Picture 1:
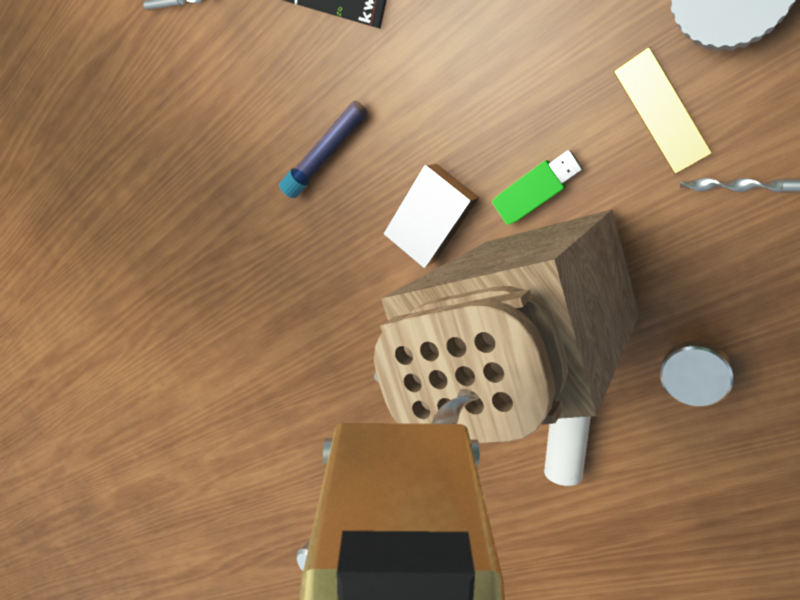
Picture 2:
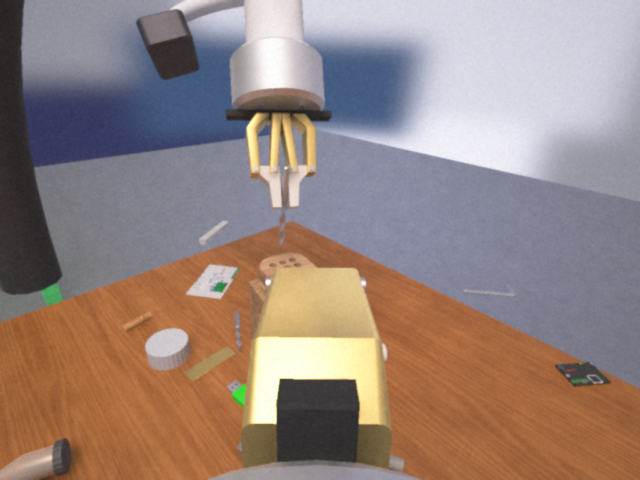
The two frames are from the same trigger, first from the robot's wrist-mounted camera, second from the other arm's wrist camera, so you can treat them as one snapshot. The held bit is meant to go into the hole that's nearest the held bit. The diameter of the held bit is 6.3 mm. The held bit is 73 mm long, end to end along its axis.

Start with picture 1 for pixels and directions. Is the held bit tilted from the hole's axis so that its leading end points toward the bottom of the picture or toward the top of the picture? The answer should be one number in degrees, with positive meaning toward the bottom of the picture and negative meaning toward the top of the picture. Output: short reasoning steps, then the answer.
Leading end at (469, 394)
10 mm back along its center line: (453, 410)
If it were straight, that would be at (455, 408)
The difference has a component of 1.9 px toward the bottom of the picture
At about 3.22 px/mm, that's 1.9 / 3.22 = 0.6 mm
Its rear end leans asin(0.6 / 10) = 3° that way, so its leading end points toward the top of the picture
Answer: -3
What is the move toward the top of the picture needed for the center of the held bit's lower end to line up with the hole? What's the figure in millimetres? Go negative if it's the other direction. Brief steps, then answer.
Leading end at (469, 394), hole at (493, 372)
Gap along the axis ≈ 20.8 mm
Pushed straight in, it lands at (493, 367)
Its miss has a component of 4.7 px toward the top of the picture
Scale that way ≈ 2.84 px/mm
Offset = 4.7 / 2.84 = 1.7 mm
Answer: -1.7
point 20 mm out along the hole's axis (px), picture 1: (470, 398)
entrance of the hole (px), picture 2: (282, 262)
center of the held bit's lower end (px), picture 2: (281, 243)
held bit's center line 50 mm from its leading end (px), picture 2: (284, 192)
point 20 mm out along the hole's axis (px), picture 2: (282, 243)
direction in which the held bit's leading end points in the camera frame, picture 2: [-0.11, 0.86, 0.49]
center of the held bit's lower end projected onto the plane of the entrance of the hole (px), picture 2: (281, 262)
